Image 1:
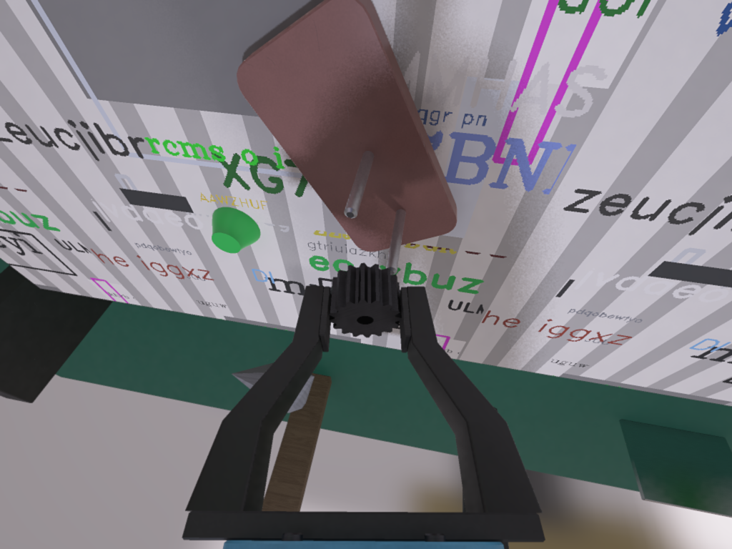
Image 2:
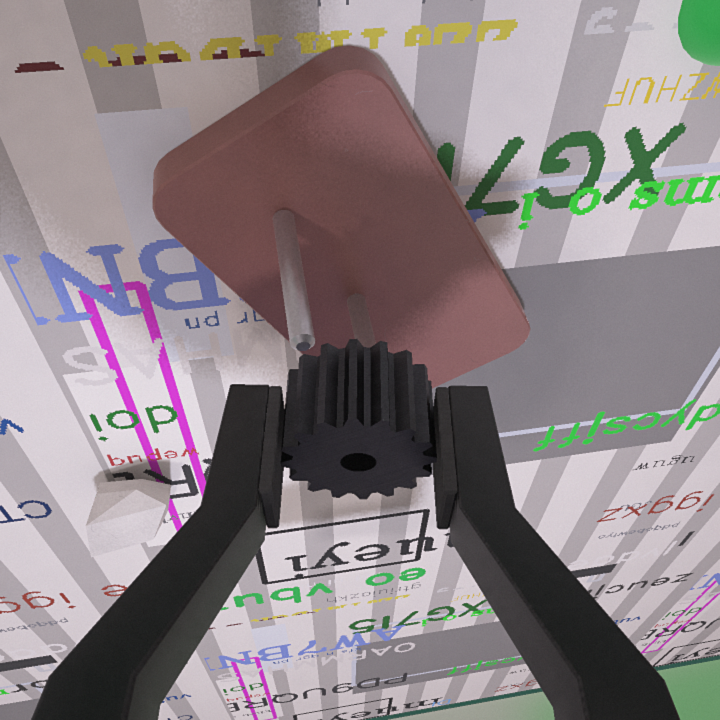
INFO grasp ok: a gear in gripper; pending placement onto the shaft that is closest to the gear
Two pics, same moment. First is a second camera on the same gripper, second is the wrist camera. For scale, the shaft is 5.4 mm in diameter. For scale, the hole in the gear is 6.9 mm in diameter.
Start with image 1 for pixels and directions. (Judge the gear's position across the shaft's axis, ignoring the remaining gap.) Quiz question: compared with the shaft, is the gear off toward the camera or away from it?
Toward it
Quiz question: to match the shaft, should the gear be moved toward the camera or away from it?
Away from it
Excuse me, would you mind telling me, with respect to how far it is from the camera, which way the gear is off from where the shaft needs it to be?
Too near the camera
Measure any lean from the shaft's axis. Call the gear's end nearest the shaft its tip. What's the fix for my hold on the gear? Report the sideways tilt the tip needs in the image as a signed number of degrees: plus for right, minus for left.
10°
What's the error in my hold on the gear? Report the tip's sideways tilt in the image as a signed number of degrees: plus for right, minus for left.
-10°
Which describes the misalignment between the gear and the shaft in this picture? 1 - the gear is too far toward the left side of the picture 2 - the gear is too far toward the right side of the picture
1
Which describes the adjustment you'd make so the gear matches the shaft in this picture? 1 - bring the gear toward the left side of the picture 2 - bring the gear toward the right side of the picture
2
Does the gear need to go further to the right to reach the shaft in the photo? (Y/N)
Y
